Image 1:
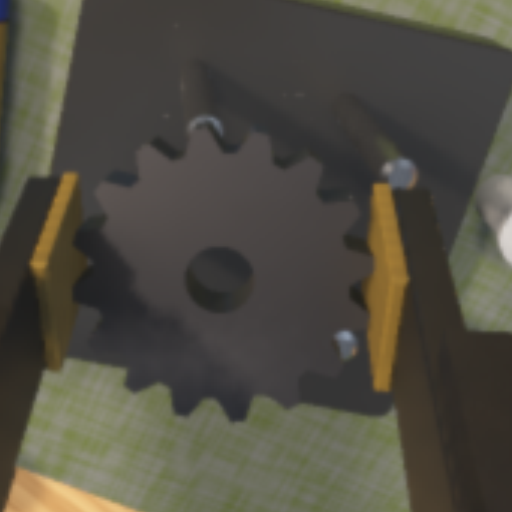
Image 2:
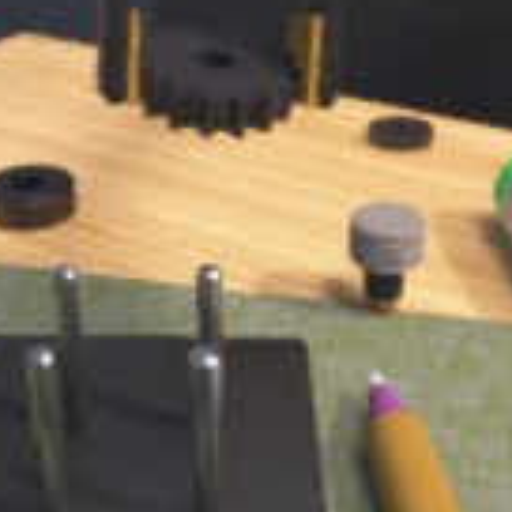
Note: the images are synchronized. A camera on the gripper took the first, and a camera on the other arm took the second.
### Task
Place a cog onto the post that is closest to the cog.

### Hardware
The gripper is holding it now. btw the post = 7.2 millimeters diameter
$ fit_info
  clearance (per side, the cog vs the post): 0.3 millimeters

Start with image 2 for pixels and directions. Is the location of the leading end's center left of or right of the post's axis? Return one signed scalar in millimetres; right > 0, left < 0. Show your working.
Leading end at (209, 94), post at (205, 352)
Gap along the axis ≈ 64.9 mm
Pushed straight on, it lands at (213, 362)
Its miss has a component of 8.2 px right
Scale that way ≈ 4.37 px/mm
Offset = 8.2 / 4.37 = 1.9 mm
Answer: 1.9

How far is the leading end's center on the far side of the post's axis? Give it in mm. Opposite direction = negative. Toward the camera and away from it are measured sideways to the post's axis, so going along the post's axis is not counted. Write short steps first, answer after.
Image 2: leading end at (209, 94), post at (205, 352)
Image 1: leading end at (222, 261), post at (204, 136)
Let g be the gap along the axis, d the offset away from image 2's camera, and s the offset to the right in image 2
s ≈ 1.9 mm
In image 2 it looks 50.8 mm out along the axis: 0.82 g + 0.57 d = 50.8
In image 1 it looks 15.0 mm out along the axis: 0.3 g + 0.89 d - 0.34 s = 15.0
Solving: g = 64.9 mm, d = -4.3 mm
Answer: -4.3

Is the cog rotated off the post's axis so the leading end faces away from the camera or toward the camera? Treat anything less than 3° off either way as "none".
away

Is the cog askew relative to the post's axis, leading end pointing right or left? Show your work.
Leading end at (209, 94)
10 mm back along its center line: (216, 49)
If it were straight, that would be at (209, 46)
The difference has a component of 7.4 px right
At about 5.14 px/mm, that's 7.4 / 5.14 = 1.4 mm
Its tail end leans asin(1.4 / 10) = 8° that way, so its leading end points left
Answer: left

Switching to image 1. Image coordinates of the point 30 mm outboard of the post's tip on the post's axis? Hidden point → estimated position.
(214, 191)

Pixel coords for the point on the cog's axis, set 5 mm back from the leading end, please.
(220, 272)

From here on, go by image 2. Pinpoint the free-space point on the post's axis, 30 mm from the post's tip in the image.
(203, 238)

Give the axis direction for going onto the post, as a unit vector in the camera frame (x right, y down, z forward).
[0.04, 0.90, 0.43]

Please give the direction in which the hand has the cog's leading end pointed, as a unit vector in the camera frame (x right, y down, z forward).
[-0.10, 0.82, 0.56]

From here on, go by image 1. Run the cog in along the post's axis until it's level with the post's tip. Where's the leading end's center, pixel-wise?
(199, 114)
